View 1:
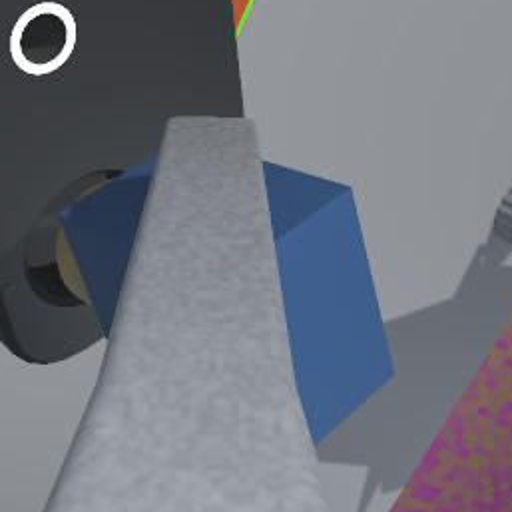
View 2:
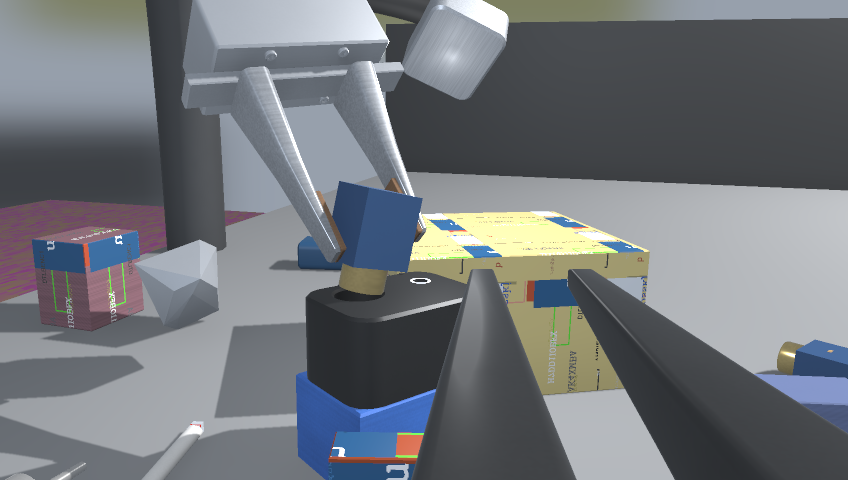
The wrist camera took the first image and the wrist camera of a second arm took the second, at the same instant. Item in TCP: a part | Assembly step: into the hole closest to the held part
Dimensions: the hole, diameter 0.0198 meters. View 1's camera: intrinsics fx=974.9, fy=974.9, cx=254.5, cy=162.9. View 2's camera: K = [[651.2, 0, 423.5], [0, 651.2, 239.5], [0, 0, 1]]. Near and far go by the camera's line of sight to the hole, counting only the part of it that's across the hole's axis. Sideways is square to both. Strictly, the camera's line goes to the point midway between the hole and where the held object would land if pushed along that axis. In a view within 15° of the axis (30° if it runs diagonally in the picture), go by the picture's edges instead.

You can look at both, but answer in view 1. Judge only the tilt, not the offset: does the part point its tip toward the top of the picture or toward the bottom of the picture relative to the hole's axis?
Down
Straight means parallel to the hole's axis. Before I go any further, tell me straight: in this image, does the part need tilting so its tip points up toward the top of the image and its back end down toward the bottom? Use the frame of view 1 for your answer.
Yes
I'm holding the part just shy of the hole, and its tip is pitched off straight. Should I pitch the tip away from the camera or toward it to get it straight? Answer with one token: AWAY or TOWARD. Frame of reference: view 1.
TOWARD
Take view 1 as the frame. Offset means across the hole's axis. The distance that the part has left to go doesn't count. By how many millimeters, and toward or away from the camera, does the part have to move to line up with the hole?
0.9 mm toward the camera.
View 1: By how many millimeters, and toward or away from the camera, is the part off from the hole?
0.9 mm away from the camera.
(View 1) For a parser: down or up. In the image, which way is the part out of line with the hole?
up
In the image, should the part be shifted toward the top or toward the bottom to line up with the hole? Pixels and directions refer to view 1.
Toward the bottom
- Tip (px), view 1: (111, 239)
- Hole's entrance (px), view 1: (92, 239)
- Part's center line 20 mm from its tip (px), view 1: (197, 280)
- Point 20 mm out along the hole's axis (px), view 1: (179, 309)
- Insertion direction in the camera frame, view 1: [-0.67, -0.40, 0.62]
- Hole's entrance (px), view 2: (358, 293)
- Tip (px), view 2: (360, 289)
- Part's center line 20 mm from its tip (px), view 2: (370, 241)
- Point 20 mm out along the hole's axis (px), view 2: (358, 245)
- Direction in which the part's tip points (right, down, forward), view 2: [-0.21, 0.98, 0.08]
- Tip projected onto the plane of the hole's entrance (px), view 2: (360, 294)
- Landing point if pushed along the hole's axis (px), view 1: (102, 233)
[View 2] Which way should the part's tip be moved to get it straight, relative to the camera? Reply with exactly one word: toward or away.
away
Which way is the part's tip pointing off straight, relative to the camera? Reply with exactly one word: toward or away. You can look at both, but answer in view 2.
toward
